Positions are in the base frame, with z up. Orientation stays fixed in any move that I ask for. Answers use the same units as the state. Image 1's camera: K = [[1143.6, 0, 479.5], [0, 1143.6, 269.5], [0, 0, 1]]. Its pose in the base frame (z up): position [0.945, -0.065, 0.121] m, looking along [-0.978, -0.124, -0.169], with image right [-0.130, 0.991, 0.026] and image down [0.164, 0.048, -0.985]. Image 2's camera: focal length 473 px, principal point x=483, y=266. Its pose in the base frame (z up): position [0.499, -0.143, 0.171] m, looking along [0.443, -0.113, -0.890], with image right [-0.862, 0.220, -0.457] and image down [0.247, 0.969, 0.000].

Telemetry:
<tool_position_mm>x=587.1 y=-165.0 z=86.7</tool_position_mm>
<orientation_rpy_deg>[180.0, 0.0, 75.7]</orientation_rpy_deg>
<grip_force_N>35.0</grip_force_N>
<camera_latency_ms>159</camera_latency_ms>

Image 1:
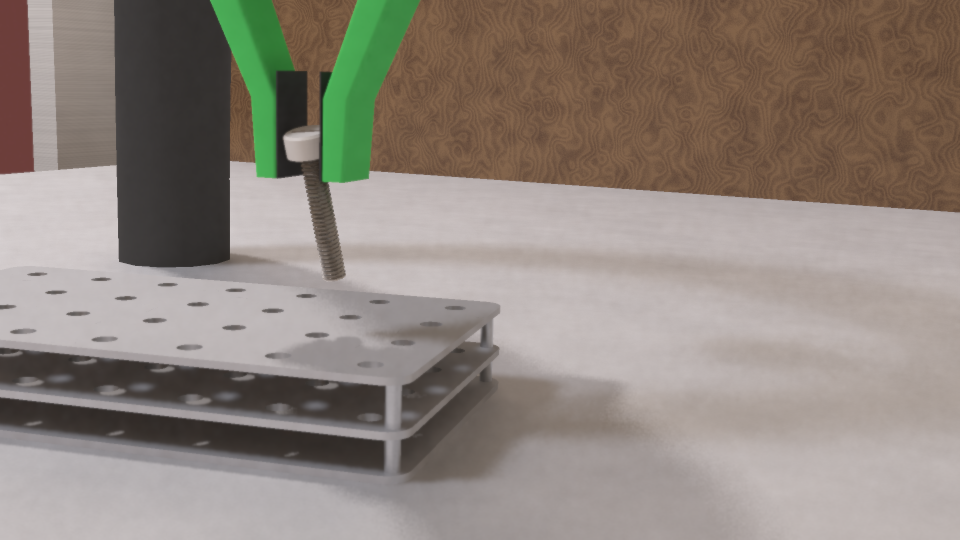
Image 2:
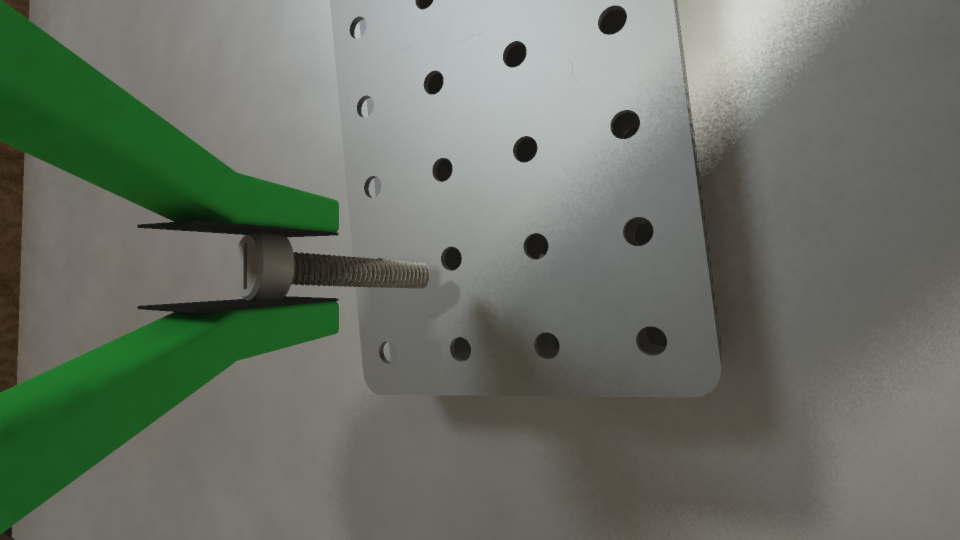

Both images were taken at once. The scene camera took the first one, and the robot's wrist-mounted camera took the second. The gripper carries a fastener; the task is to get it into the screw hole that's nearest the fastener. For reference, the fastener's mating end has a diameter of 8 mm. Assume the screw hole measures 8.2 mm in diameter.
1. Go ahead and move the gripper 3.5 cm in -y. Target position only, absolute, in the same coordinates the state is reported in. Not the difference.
x=587.1 y=-200.0 z=86.7
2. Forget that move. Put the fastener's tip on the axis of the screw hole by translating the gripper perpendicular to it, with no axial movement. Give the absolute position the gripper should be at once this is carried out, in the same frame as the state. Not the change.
x=587.8 y=-170.8 z=86.7
